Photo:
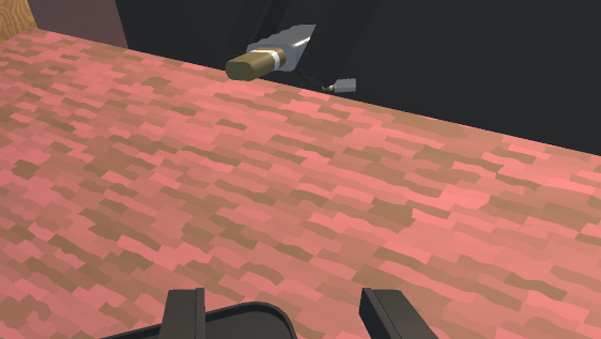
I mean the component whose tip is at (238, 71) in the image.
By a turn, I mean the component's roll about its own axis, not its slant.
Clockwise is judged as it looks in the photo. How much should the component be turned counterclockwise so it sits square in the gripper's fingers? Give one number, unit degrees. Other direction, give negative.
-11
